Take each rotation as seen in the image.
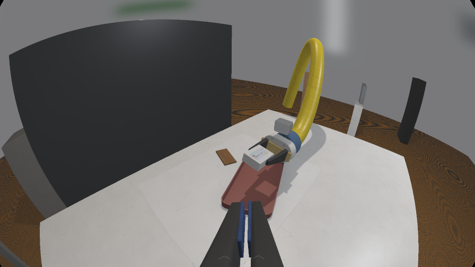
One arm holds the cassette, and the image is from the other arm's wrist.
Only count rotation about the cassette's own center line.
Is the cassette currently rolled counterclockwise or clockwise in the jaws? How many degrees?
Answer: 4 degrees clockwise
